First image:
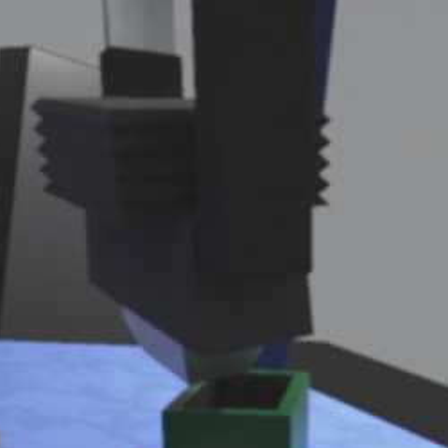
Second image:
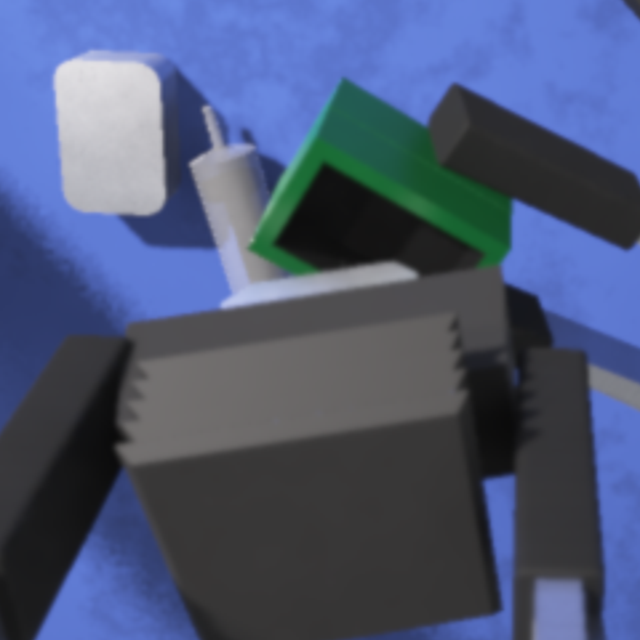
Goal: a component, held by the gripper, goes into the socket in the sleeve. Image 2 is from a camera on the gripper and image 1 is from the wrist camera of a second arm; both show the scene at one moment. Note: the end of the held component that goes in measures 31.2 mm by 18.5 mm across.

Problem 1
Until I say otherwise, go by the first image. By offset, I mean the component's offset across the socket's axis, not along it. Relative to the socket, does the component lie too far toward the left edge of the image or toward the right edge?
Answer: It lies too far toward the left edge.

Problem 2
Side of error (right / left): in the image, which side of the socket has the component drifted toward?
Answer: Left

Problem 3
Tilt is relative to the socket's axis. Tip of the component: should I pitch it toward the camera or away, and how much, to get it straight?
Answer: Toward, 9°

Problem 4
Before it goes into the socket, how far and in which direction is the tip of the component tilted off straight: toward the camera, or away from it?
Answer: 9° away from the camera

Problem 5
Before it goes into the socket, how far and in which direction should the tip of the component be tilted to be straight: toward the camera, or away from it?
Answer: 9° toward the camera

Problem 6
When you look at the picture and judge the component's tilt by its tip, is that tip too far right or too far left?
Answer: The tip is too far right.

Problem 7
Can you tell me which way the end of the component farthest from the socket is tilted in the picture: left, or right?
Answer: Left

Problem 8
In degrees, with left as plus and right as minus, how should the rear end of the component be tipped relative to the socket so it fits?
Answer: -2°

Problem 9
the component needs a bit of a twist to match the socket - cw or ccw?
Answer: cw

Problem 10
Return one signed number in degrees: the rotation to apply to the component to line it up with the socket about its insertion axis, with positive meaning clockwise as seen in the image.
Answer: 39

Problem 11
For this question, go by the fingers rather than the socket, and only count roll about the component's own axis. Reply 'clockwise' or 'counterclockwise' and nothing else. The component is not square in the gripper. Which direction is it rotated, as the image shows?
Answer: counterclockwise

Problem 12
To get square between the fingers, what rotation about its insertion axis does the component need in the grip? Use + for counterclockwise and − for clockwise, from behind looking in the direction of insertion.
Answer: -7°

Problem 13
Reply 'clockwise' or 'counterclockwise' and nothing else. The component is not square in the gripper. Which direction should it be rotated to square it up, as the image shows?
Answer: clockwise

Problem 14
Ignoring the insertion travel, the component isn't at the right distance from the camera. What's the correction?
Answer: Bring it closer to the camera.

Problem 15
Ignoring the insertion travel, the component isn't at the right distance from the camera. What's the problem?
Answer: It's too far from the camera.

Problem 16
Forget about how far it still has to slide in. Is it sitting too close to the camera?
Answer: No
